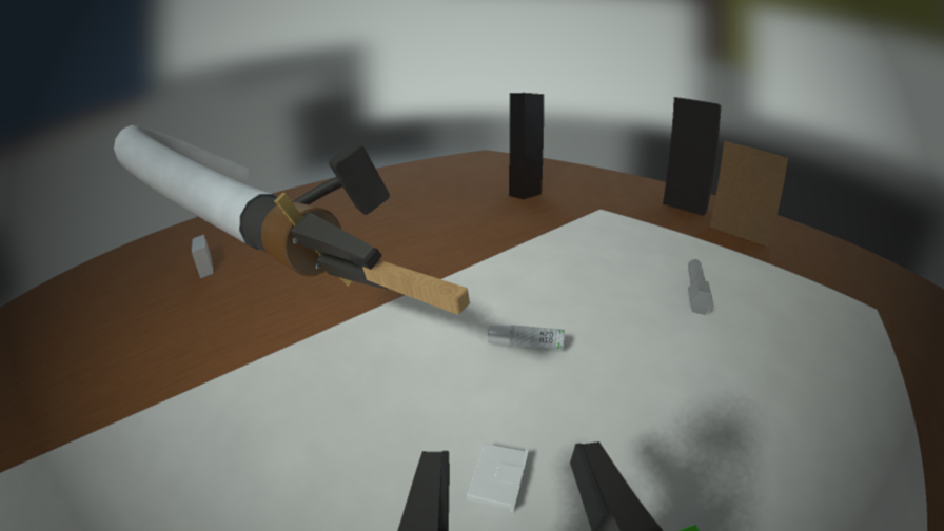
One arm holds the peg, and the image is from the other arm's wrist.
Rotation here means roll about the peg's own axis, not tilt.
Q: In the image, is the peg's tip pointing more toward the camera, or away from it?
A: Toward
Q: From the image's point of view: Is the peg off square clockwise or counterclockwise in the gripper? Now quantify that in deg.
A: Clockwise, 20.5 degrees
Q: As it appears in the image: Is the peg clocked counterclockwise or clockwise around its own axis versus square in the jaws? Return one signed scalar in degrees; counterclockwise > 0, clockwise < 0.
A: -20.5
